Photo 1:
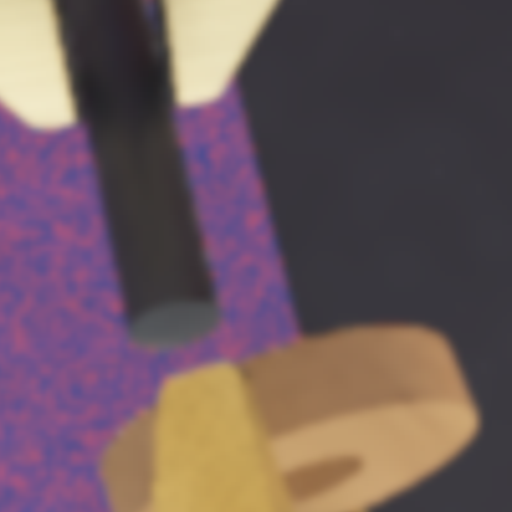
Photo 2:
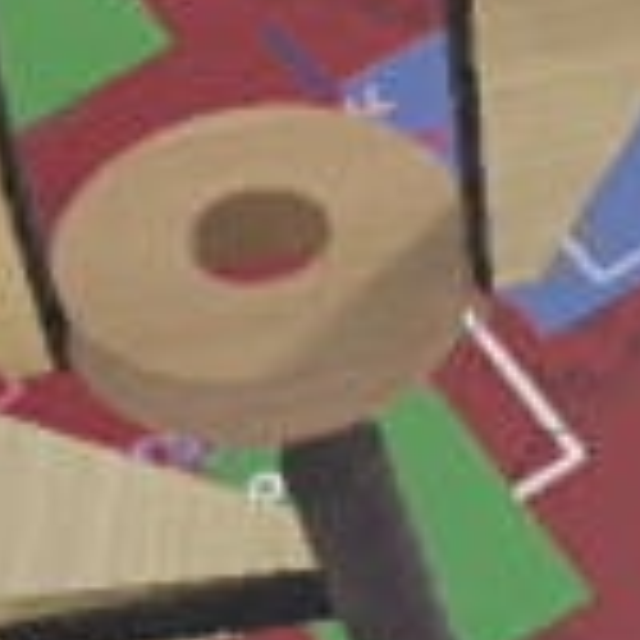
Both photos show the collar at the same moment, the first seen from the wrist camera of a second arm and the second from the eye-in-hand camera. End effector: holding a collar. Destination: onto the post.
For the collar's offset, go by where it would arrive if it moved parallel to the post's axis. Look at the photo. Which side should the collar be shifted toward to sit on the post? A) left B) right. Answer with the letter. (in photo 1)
A
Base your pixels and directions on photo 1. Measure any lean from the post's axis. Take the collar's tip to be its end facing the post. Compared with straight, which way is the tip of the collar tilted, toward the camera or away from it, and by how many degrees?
Toward the camera, 8°
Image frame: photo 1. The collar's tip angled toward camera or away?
toward
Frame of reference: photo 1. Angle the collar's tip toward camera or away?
away
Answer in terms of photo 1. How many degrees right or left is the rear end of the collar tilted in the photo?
5° right.
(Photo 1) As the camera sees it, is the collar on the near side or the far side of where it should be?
the near side
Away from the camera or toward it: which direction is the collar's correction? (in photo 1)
Away from the camera.
